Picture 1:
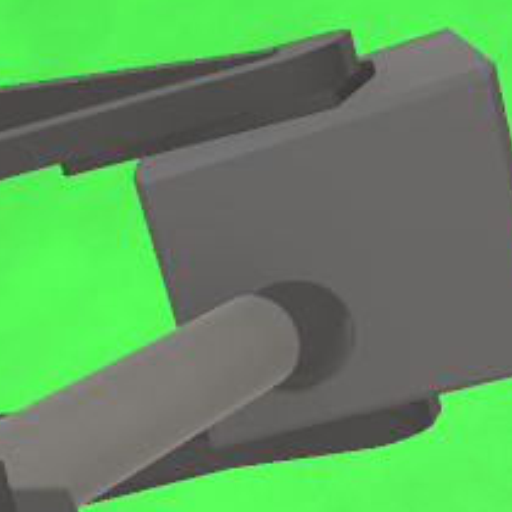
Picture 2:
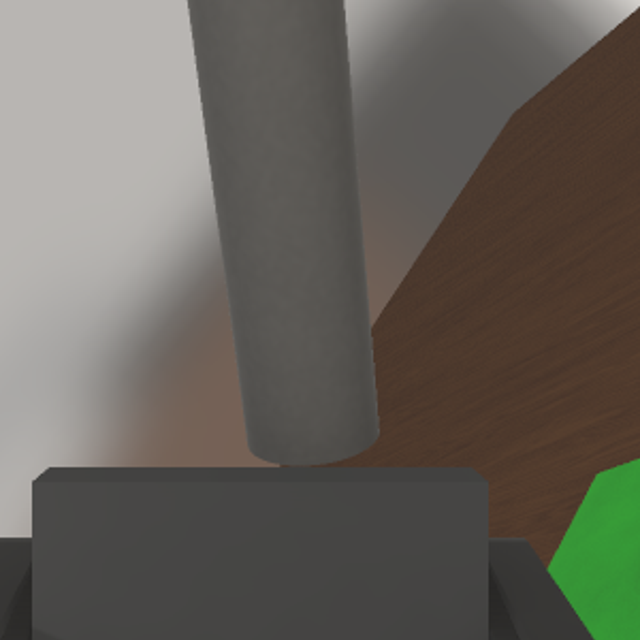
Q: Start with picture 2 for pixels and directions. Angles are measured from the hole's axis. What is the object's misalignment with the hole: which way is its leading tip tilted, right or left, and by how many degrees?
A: Right, 5 degrees
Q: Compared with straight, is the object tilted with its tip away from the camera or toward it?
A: It's tilted with its tip away from the camera.
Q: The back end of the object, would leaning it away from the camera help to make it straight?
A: Yes
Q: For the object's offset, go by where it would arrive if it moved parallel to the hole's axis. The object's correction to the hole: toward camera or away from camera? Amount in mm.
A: Away from camera, 4 mm.
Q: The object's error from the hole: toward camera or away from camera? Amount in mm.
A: Toward camera, 4 mm.
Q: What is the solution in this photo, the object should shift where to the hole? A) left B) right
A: B
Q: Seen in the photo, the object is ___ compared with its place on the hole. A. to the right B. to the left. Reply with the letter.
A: B
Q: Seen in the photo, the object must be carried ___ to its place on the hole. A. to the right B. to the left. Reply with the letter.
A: A
